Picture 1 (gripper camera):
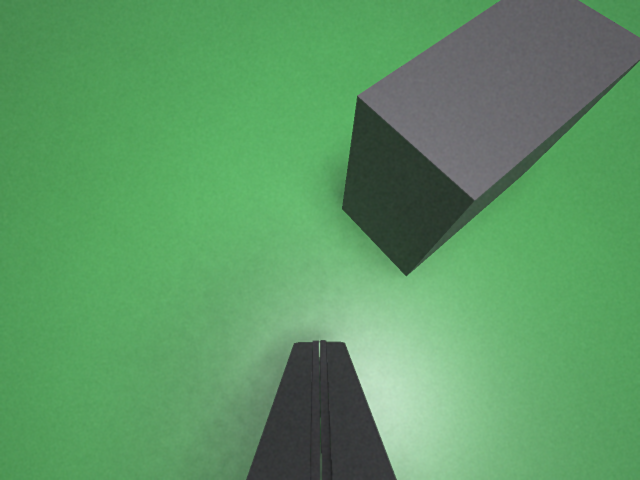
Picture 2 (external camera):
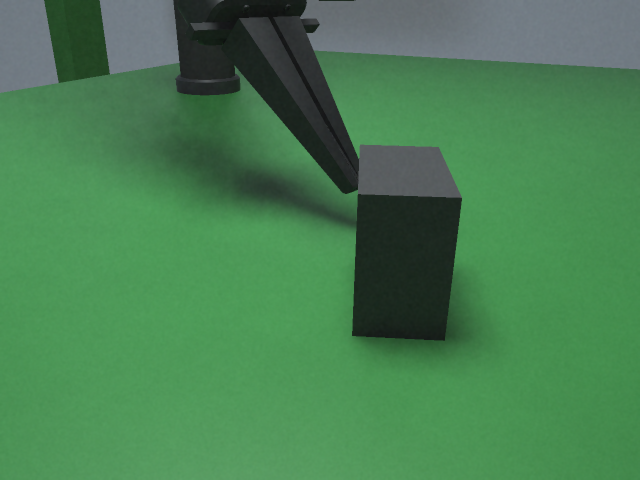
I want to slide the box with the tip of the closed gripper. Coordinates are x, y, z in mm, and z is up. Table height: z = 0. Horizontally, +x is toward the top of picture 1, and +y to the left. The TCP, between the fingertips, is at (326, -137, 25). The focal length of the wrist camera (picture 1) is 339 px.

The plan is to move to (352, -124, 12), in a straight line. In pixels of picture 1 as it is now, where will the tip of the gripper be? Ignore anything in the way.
(282, 276)

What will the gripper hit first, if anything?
Nothing
